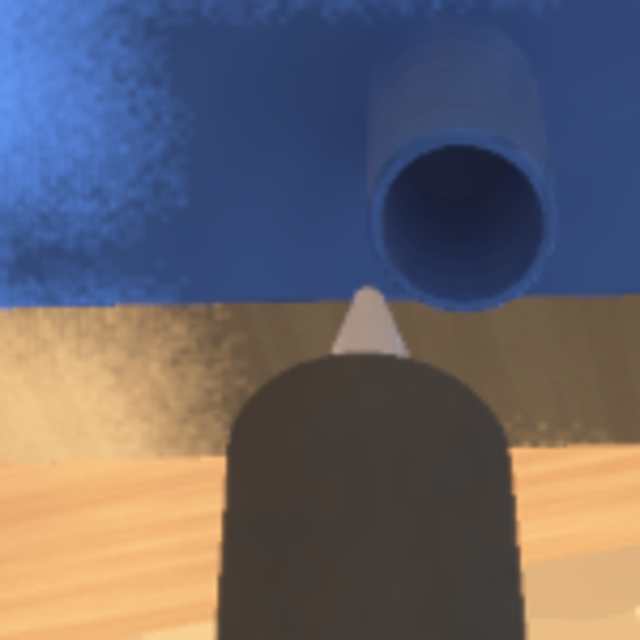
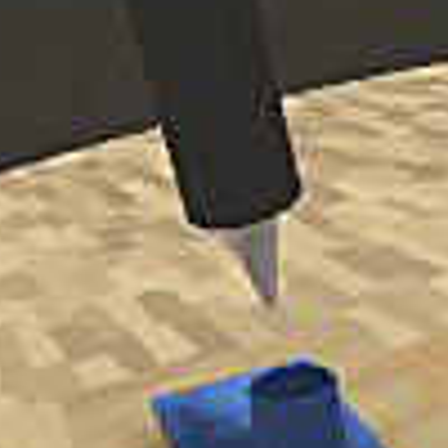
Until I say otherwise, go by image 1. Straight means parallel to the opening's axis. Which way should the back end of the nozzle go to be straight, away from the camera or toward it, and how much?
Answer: Toward the camera, 6 degrees.
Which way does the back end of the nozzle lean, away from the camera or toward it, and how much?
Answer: Away from the camera, 6 degrees.
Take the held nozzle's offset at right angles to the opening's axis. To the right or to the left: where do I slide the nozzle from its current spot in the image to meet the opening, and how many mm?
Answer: To the right, 7.9 mm
